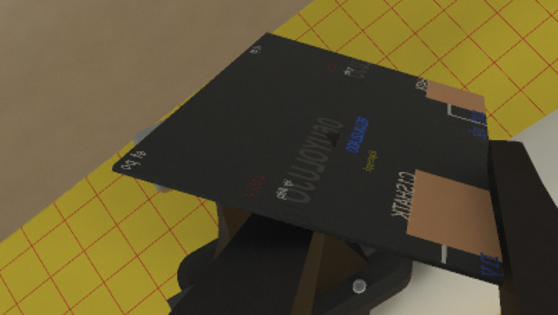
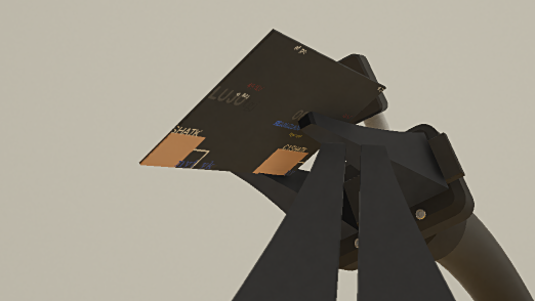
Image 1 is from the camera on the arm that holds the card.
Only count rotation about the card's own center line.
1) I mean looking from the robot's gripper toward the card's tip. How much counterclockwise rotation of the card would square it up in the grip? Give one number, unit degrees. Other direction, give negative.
13.7
